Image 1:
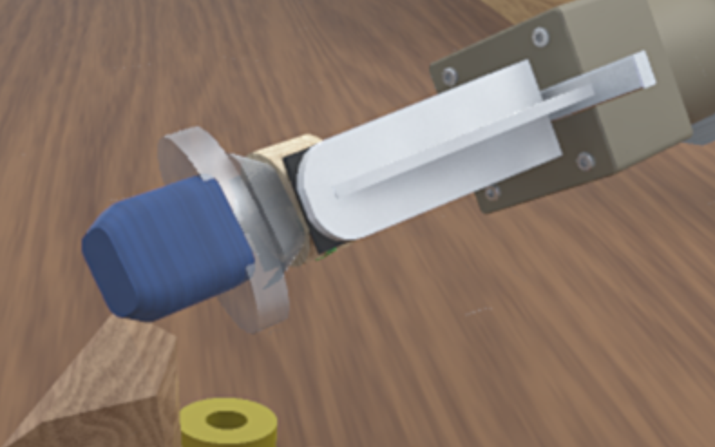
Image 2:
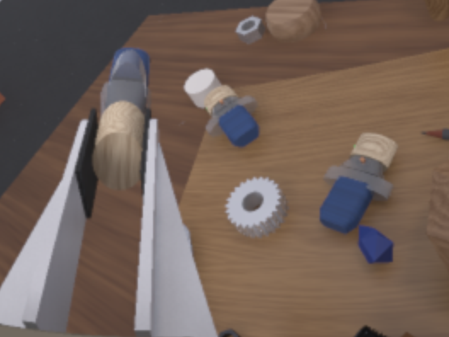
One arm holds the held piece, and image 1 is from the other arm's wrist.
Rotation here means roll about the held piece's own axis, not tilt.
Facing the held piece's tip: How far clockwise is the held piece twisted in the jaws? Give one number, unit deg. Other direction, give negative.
-8
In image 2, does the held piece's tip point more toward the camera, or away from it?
Away
